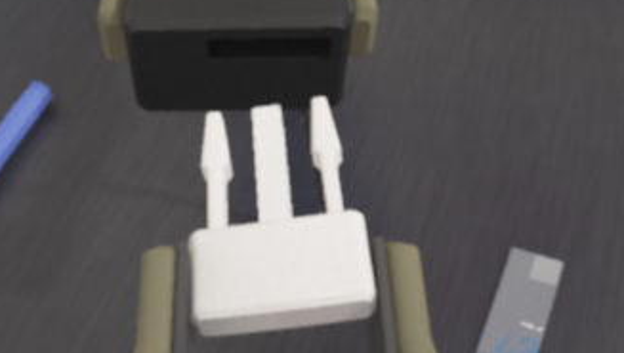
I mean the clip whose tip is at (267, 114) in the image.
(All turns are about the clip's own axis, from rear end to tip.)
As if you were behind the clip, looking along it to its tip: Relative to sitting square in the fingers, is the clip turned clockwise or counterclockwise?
Counterclockwise

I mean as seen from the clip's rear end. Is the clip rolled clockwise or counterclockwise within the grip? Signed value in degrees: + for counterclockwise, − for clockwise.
+8.6

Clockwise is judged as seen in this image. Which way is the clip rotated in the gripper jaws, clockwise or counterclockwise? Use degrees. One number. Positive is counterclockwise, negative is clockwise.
+8.6
